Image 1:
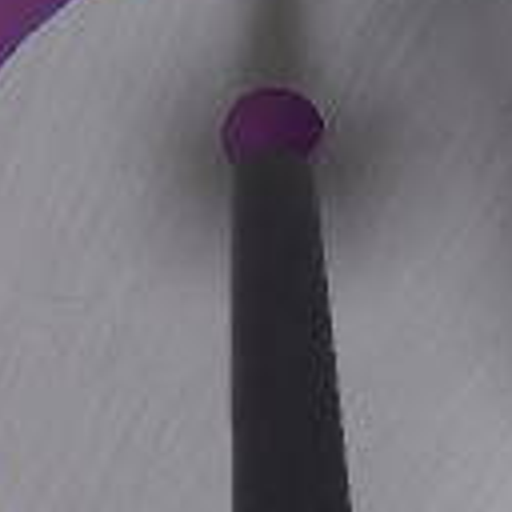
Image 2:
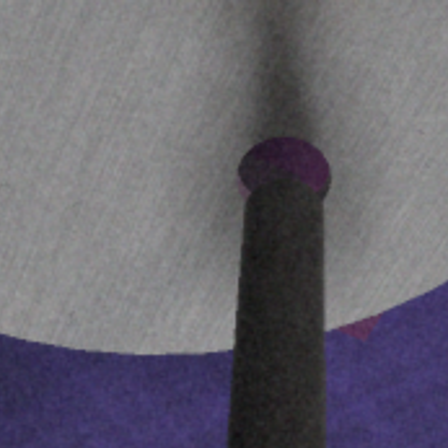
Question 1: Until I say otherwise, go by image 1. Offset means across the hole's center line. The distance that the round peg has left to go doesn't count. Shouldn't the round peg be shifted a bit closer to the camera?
Yes
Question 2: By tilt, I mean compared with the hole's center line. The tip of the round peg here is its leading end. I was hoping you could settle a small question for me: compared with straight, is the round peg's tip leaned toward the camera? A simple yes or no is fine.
No
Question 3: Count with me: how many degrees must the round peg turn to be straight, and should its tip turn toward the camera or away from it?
4 degrees, toward the camera.
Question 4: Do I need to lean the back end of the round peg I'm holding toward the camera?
No.
